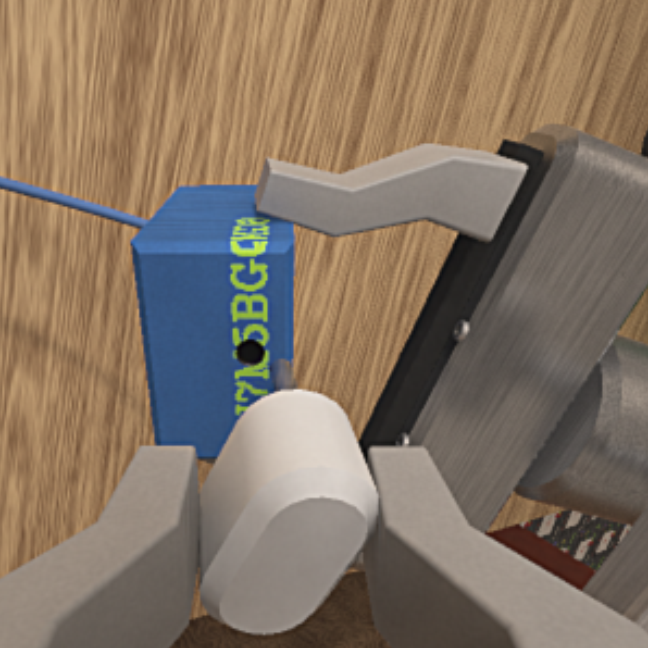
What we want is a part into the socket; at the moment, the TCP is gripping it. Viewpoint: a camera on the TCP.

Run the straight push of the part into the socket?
No. Tilt the part's back end 8° left and 3° towards the camera, pivoting on its tip. Twist it 26° counterclockwise, as seen from its back end. Shift the part 2 mm left and 2 mm away from the camera. Then slide it straight in.
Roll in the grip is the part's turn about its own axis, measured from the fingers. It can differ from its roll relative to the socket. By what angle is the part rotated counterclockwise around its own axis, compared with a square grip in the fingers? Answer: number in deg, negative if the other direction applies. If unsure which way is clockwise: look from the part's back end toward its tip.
-27
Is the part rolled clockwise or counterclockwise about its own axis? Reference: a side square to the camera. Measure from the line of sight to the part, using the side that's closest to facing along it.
Clockwise
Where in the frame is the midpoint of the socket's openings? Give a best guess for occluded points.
(251,392)
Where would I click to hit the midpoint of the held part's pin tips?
(259,404)
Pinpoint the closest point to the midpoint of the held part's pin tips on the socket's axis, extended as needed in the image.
(249,412)
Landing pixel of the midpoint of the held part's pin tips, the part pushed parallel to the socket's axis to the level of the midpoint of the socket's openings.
(261,385)
